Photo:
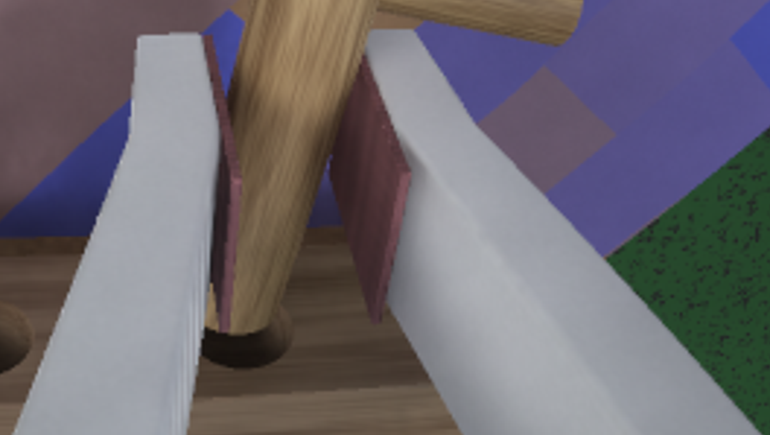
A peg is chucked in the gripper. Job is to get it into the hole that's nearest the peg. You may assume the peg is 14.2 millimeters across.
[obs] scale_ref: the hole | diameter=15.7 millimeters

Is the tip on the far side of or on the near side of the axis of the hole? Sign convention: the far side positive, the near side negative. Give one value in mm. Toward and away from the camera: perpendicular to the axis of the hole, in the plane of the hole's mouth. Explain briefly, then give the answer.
Tip at (227, 296), hole at (240, 328)
Gap along the axis ≈ 8.7 mm
Pushed straight in, it lands at (224, 339)
Its miss has a component of 12.1 px to the near side
Scale that way ≈ 5.07 px/mm
Offset = 12.1 / 5.07 = 2.4 mm
Answer: -2.4
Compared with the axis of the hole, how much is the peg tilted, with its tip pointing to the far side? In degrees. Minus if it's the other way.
-2
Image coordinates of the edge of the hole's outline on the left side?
(186, 323)
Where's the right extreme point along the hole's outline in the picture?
(294, 333)
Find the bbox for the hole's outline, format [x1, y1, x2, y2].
[186, 290, 294, 369]
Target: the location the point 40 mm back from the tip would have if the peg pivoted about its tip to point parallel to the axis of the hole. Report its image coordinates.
(247, 52)
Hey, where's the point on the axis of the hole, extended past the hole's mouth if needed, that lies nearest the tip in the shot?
(244, 285)
